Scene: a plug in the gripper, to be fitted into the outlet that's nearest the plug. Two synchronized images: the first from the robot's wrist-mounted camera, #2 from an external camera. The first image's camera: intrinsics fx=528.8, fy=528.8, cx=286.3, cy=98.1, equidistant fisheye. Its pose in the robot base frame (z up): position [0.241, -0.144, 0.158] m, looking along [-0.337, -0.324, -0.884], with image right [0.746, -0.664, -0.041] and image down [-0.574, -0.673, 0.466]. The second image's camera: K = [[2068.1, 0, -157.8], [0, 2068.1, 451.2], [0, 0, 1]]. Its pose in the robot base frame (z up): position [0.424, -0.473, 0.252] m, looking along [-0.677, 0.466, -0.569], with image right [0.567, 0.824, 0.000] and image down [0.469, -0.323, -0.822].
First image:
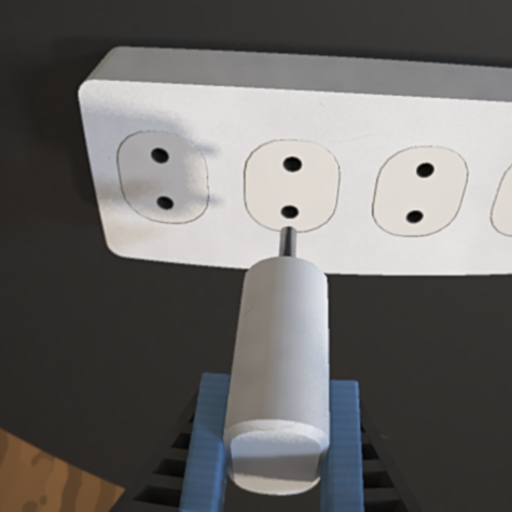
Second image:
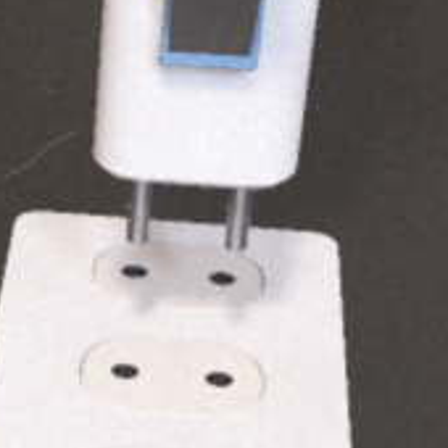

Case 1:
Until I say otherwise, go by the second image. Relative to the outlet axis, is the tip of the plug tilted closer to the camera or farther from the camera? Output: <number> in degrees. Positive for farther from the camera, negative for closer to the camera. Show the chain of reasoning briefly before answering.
If it were straight, the plug would be seen about 61° from end-on
It's seen about 61° from end-on
Its tail end leans 61 - 61 = 0°
Answer: 0
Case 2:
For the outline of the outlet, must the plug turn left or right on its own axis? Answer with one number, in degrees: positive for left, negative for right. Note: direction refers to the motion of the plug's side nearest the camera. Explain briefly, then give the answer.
Across its tip, its midline runs from [126, 240] to [246, 249]
Matched to the outlet, that would run from [126, 240] to [246, 249]
So it's rolled about 0°
Answer: 0
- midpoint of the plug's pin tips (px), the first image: [287, 256]
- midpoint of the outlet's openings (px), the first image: [291, 189]
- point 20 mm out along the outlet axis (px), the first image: [288, 231]
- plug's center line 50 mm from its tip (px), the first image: [277, 423]
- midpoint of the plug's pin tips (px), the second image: [185, 244]
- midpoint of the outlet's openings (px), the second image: [171, 375]
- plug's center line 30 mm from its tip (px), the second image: [199, 103]
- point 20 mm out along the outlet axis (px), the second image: [181, 289]
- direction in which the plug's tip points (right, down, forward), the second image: [0.01, 0.82, 0.57]
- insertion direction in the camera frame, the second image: [0.00, 0.82, 0.57]
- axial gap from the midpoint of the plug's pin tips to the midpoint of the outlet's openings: 30.1 mm
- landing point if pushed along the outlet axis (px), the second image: [171, 375]
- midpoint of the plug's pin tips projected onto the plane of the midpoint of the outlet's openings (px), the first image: [291, 189]
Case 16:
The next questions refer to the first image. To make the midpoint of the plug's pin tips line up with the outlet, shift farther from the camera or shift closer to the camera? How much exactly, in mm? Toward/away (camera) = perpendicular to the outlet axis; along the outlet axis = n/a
0.0 mm
